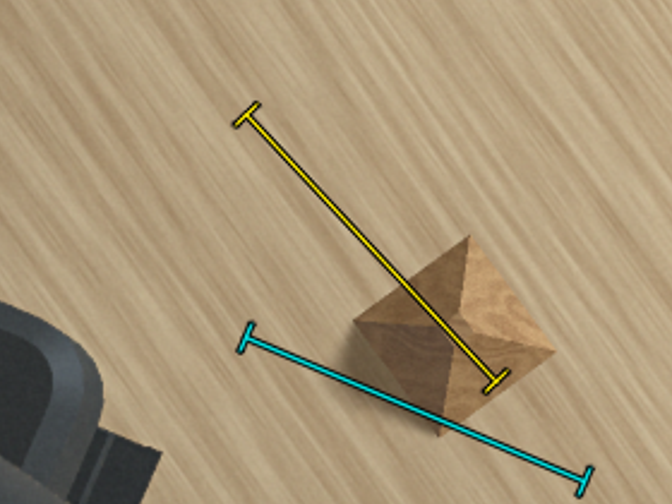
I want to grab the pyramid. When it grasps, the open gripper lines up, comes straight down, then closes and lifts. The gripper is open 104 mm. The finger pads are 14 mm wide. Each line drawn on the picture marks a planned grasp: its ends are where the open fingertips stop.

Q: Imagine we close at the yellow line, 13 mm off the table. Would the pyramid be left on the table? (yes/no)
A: yes
